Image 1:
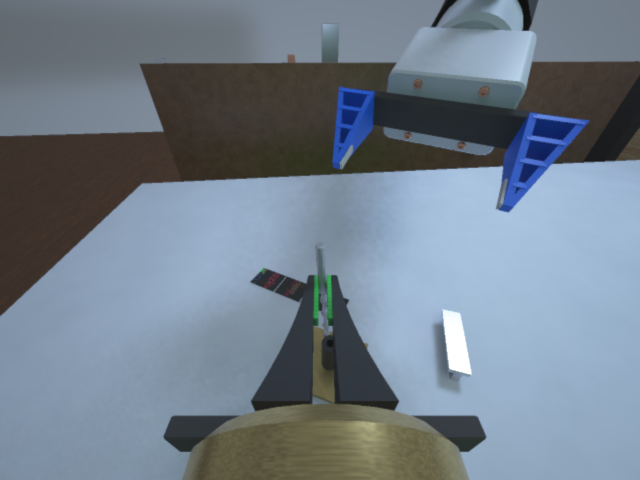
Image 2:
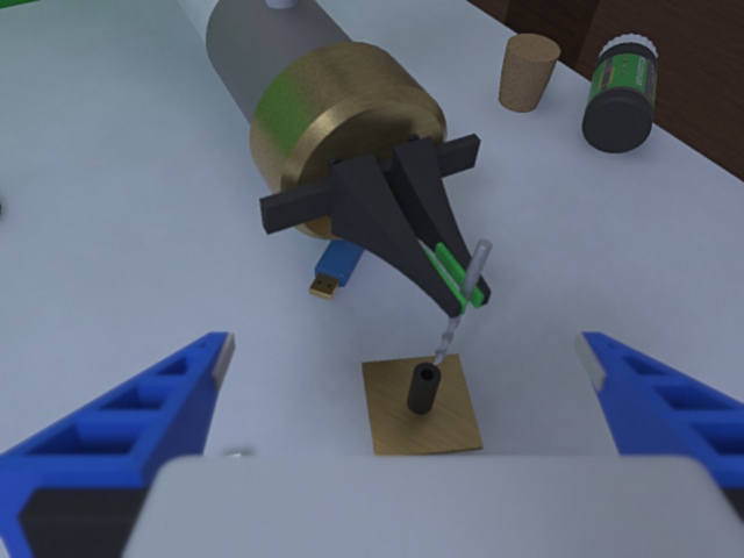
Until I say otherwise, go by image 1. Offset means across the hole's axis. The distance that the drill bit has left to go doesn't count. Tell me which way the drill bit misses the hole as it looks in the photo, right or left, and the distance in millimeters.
Left, 2.9 millimeters
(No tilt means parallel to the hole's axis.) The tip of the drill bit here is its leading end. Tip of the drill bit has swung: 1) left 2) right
2
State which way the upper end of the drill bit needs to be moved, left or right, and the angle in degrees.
Right, 3 degrees
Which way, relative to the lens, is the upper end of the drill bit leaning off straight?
Away from the lens
